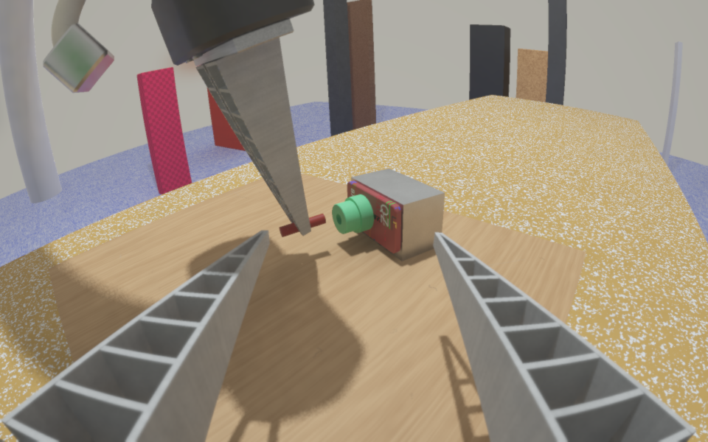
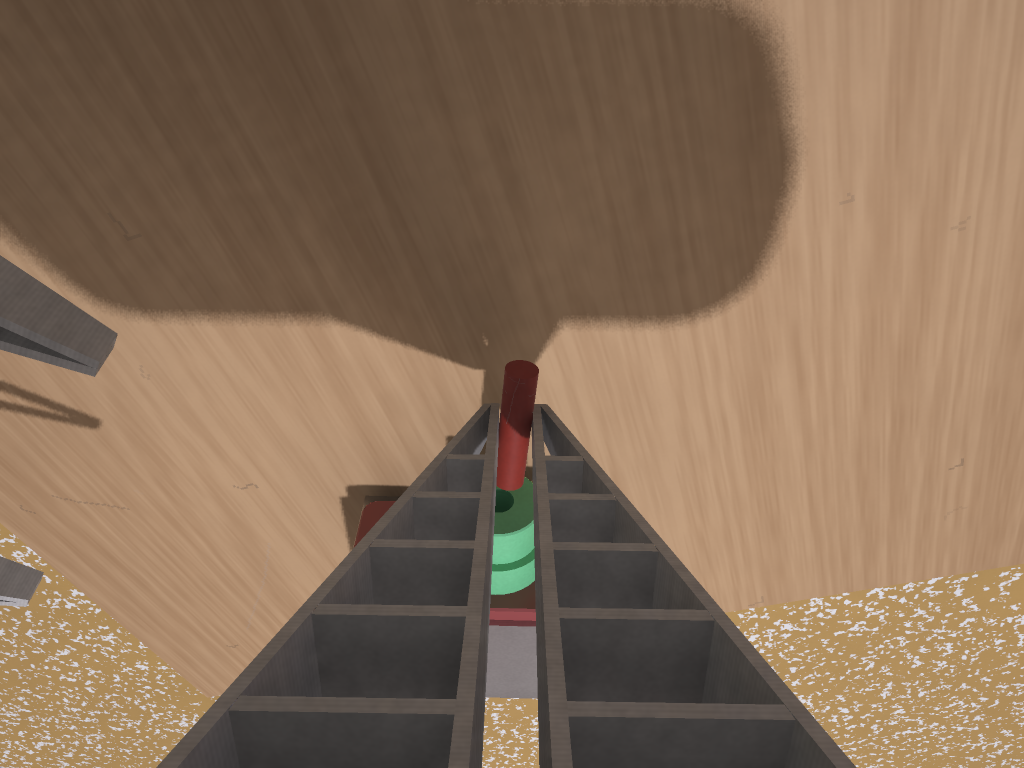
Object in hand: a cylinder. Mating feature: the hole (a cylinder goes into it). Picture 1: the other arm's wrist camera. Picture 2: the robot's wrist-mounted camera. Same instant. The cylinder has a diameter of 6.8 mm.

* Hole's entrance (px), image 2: (498, 500)
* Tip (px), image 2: (508, 480)

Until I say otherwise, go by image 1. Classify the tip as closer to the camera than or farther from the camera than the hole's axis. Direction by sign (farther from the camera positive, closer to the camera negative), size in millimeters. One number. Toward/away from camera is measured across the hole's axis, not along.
0.8

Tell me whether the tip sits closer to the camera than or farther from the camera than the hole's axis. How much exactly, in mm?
Farther, 0.8 mm
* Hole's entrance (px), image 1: (338, 219)
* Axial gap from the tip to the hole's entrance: 9.6 mm
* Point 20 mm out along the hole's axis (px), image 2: (499, 437)

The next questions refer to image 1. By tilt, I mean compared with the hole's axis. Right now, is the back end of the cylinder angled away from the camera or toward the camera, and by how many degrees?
Away from the camera, 5 degrees

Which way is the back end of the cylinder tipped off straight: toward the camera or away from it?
The back end is tipped away from the camera.

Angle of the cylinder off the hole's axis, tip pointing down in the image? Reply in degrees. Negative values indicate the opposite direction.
-2

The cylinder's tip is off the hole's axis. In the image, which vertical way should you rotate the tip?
Down
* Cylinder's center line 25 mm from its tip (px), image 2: (519, 388)
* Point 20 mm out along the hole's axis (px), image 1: (311, 227)
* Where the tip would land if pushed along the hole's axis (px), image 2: (507, 508)
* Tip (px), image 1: (324, 218)
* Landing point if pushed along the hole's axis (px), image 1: (337, 214)
